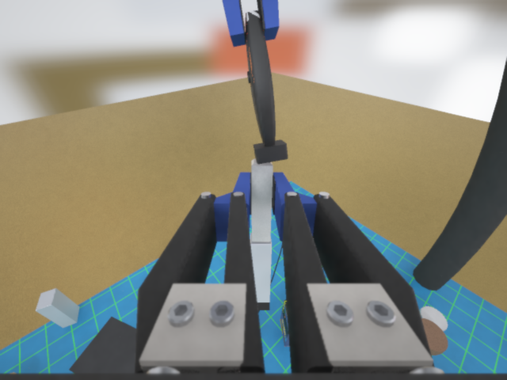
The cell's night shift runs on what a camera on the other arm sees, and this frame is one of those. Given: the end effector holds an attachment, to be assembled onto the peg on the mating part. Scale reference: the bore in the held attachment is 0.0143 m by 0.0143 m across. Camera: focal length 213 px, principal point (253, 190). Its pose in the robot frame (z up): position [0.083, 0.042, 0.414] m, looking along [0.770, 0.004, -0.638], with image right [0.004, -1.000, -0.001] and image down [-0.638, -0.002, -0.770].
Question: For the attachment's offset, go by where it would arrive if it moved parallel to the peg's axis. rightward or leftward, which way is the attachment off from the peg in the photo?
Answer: rightward
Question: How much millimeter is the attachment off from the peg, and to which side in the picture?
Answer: 5.7 mm to the right
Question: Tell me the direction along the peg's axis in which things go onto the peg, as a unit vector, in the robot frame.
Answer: [-0.30, 0.00, -0.95]
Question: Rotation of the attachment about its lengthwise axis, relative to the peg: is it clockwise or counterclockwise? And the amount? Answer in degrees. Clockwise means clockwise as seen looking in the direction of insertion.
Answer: Counterclockwise, 4 deg
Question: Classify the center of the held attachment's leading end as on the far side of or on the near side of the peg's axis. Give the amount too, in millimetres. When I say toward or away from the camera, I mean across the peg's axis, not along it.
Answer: Hard to tell from this view: somewhere between 4.0 mm to the near side and 8.0 mm to the far side. A closer look or another angle would help.
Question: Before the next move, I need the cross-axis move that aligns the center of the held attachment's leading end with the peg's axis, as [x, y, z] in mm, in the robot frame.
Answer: [0.7, 5.6, -0.2]
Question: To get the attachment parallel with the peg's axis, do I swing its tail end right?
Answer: Yes
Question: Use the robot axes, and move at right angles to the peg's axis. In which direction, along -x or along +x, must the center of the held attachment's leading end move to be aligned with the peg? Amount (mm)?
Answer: Can't tell exactly from this view: probably between 8.0 mm -x and 4.0 mm +x. I'd look again from closer, or from another side.
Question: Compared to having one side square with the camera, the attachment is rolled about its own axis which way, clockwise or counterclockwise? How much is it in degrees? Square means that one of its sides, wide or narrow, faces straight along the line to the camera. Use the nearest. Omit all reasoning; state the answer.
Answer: Counterclockwise, 6 deg
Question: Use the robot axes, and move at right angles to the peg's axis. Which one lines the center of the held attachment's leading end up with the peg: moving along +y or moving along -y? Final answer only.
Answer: +y
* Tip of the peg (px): (261, 160)
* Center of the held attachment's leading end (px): (270, 158)
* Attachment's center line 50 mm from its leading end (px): (258, 70)
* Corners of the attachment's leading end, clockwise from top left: (255, 157), (282, 153), (288, 159), (257, 164)
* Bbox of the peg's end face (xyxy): [254, 158, 270, 162]
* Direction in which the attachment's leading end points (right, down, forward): [0.16, 0.92, 0.36]
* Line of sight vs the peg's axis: 76 deg
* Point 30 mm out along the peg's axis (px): (262, 110)
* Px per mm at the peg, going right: 1.6
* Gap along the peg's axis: 1.7 mm
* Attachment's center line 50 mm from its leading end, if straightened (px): (273, 68)
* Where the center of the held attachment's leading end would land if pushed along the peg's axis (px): (270, 161)
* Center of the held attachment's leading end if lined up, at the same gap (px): (261, 158)
